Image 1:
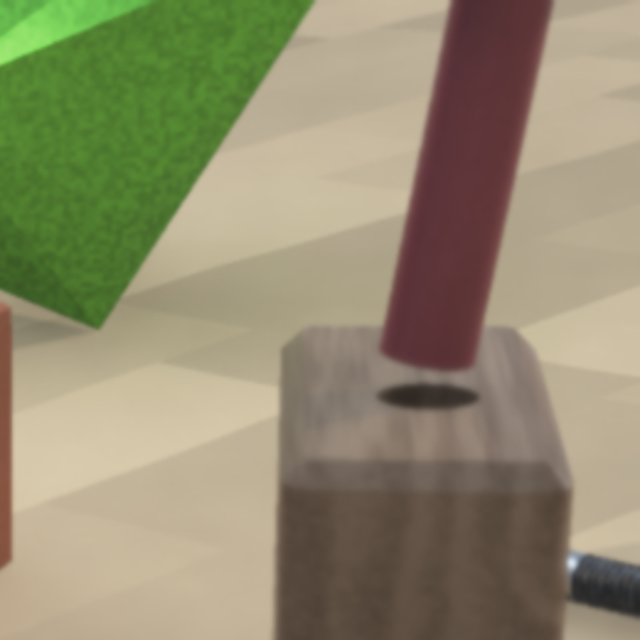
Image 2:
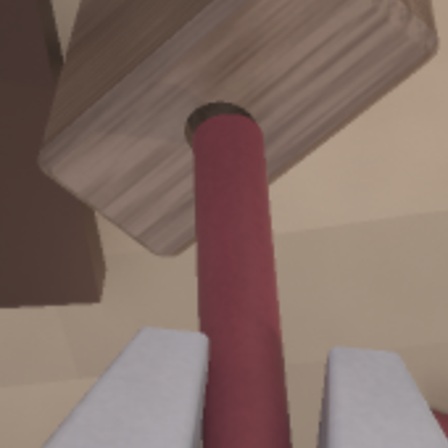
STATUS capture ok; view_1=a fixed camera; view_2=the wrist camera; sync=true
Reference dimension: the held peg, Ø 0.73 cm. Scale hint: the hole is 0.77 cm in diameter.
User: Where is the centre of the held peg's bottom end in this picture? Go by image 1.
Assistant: (426,356)
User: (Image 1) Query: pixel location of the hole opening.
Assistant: (427,396)
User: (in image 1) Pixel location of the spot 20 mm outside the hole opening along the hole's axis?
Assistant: (440,134)
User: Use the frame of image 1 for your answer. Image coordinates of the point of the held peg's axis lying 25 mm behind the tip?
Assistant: (496,29)
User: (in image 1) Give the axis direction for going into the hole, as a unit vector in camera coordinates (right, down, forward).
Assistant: [0.05, 0.93, 0.37]
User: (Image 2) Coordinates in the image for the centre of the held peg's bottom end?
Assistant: (228,139)
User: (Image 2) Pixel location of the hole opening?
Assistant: (221,131)
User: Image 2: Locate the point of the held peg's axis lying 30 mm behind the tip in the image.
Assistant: (243,391)
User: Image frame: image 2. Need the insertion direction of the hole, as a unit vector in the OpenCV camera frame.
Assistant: [0.04, -0.50, 0.87]
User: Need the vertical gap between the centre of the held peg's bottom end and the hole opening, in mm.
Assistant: 2.8 mm
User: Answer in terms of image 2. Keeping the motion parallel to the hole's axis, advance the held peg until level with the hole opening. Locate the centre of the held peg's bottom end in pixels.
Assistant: (229,123)
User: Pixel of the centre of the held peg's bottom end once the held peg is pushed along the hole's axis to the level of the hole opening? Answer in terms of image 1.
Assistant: (424,391)
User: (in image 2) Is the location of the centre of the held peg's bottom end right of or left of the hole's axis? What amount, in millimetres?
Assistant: Right, 0.8 mm
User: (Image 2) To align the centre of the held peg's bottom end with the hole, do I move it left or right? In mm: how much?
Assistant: Left, 0.8 mm
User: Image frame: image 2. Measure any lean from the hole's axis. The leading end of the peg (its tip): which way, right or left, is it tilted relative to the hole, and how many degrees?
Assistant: Left, 5°
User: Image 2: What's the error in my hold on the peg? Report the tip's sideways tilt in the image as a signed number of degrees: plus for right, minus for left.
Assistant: -5°
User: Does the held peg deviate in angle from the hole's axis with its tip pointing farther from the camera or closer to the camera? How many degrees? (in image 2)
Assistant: Closer, 7°
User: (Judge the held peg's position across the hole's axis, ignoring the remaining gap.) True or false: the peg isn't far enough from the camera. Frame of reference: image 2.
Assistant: True
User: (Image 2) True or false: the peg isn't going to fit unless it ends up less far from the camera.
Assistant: False
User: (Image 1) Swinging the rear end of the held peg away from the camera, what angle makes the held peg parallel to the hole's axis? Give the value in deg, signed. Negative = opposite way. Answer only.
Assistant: +1
